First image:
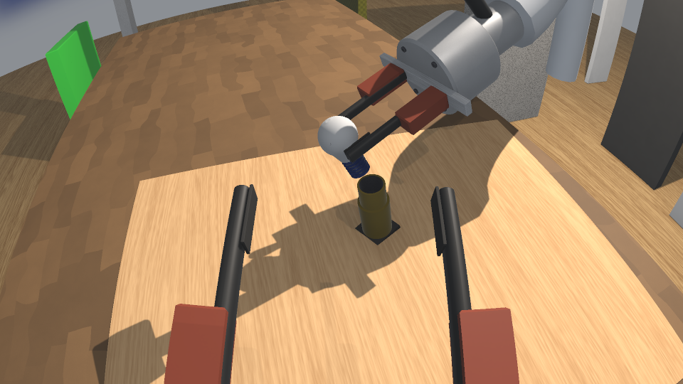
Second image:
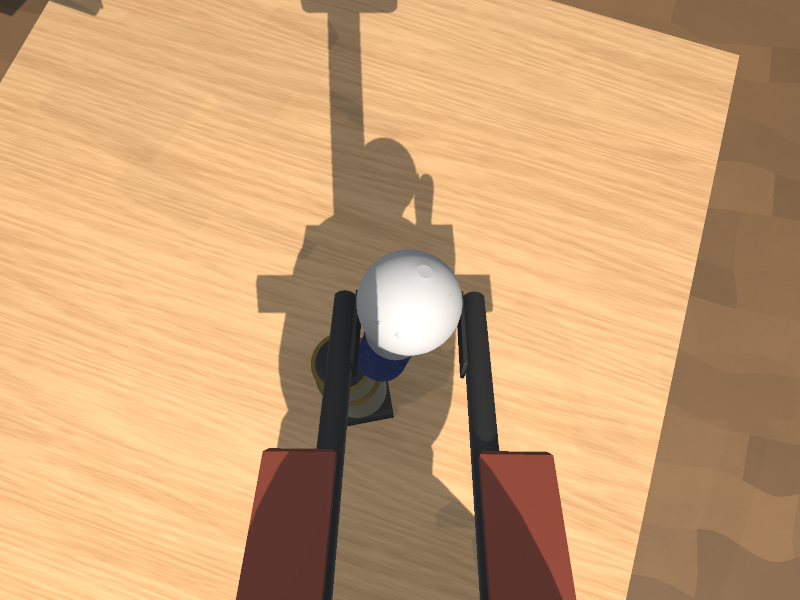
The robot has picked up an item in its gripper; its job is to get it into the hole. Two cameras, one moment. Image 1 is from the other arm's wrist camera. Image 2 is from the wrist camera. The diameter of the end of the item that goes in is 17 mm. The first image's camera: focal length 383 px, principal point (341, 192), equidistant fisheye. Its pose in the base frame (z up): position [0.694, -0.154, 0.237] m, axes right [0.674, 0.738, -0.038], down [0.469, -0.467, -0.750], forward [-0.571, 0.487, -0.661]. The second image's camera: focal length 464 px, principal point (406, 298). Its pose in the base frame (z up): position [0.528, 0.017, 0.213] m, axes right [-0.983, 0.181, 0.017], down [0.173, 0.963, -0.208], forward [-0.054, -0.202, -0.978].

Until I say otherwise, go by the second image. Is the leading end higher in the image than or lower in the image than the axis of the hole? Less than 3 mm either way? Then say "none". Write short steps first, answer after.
Leading end at (380, 359), hole at (341, 361)
Gap along the axis ≈ 3.8 mm
Pushed straight in, it lands at (381, 362)
Its miss has a component of 0.2 px toward the bottom of the picture
Scale that way ≈ 2.89 px/mm
Offset = 0.2 / 2.89 = 0.1 mm
=> none

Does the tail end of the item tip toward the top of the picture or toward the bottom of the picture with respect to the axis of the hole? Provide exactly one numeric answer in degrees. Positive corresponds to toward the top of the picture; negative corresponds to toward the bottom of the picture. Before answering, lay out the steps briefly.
Leading end at (380, 359)
30 mm back along its center line: (404, 312)
If it were straight, that would be at (373, 333)
The difference has a component of 23.2 px toward the top of the picture
At about 3.45 px/mm, that's 23.2 / 3.45 = 6.7 mm
Its tail end leans asin(6.7 / 30) = 13° that way, so its leading end points toward the bottom of the picture
=> +13

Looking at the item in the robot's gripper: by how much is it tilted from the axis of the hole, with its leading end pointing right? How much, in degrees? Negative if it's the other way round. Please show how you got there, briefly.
Leading end at (380, 359)
30 mm back along its center line: (404, 312)
If it were straight, that would be at (373, 333)
The difference has a component of 30.1 px right
At about 3.61 px/mm, that's 30.1 / 3.61 = 8.3 mm
Its tail end leans asin(8.3 / 30) = 16° that way, so its leading end points left
=> -16
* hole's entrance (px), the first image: (371, 184)
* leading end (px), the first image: (360, 171)
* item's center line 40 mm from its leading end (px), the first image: (334, 131)
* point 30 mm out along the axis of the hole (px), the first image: (366, 154)
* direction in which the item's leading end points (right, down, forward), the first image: [0.48, 0.67, 0.57]
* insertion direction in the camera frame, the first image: [0.15, 0.67, 0.73]
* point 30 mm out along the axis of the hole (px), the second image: (326, 337)
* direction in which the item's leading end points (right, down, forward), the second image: [-0.27, 0.54, 0.80]
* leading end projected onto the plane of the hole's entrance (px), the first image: (361, 174)

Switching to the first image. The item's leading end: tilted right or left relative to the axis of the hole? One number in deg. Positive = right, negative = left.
+19
